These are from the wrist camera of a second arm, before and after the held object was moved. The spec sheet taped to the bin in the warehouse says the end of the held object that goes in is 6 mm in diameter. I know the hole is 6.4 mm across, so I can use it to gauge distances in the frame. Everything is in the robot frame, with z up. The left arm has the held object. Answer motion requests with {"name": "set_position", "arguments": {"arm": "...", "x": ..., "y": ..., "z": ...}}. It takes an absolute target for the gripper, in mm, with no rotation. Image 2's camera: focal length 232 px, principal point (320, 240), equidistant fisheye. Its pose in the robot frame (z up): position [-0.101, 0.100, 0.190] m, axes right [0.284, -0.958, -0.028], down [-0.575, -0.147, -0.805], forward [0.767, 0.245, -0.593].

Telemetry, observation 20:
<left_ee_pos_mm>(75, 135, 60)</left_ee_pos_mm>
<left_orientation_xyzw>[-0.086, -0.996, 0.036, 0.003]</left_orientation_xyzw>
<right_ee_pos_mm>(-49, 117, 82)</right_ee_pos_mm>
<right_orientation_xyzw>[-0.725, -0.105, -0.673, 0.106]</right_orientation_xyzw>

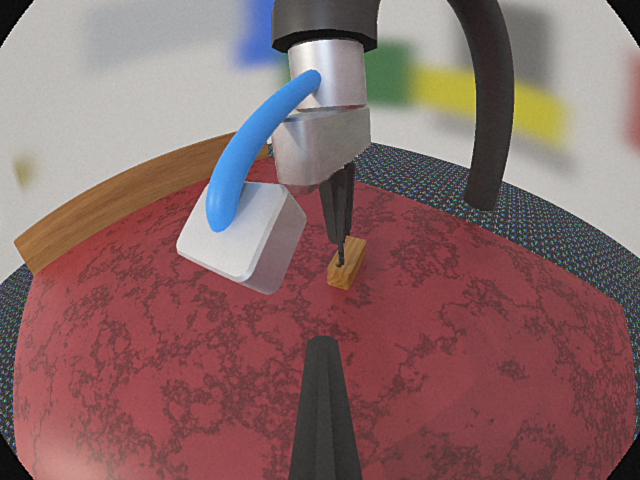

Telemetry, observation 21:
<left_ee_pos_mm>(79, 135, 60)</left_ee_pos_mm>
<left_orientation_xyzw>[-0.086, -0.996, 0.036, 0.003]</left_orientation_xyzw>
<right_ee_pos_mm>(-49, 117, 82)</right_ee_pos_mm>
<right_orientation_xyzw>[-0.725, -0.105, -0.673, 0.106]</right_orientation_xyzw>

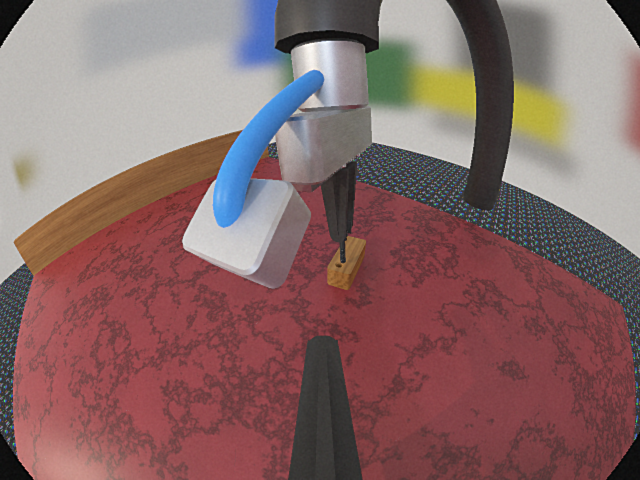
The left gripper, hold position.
{"name": "set_position", "arguments": {"arm": "left", "x": 79, "y": 135, "z": 60}}
